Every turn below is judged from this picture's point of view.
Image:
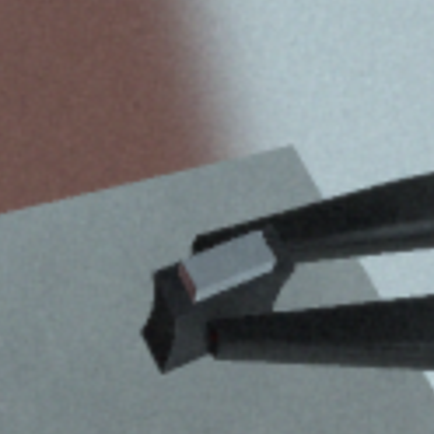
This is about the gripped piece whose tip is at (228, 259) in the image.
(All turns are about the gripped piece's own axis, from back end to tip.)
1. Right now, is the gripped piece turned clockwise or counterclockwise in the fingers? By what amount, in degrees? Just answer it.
counterclockwise, 17 degrees

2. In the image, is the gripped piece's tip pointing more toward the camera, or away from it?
toward
